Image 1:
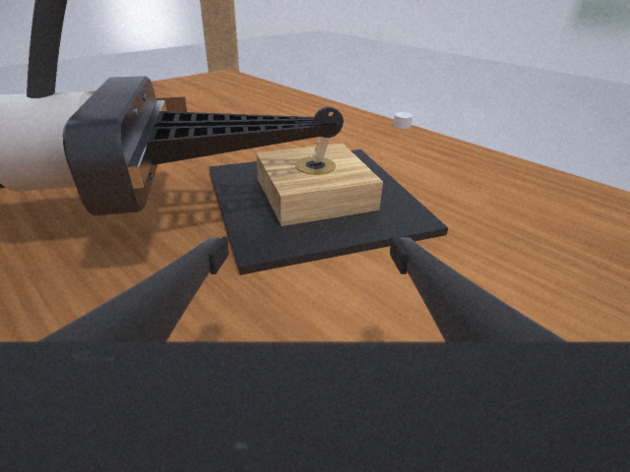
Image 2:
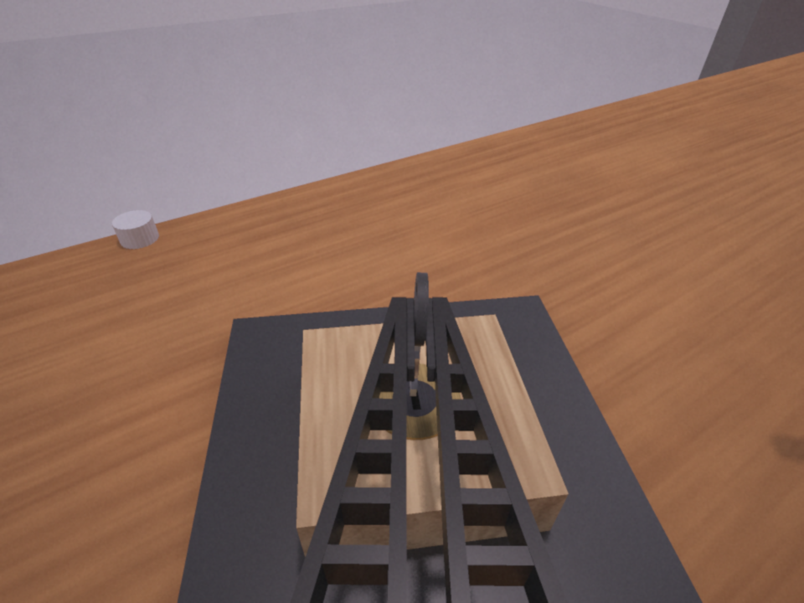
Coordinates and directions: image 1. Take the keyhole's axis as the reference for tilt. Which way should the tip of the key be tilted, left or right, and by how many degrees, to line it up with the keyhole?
Right, 15 degrees
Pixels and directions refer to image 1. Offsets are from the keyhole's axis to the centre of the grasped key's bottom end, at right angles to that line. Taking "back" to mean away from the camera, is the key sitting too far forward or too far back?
too far back
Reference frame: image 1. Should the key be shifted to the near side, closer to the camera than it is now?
Yes
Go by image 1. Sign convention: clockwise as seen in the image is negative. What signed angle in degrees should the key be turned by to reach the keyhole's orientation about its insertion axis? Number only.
8
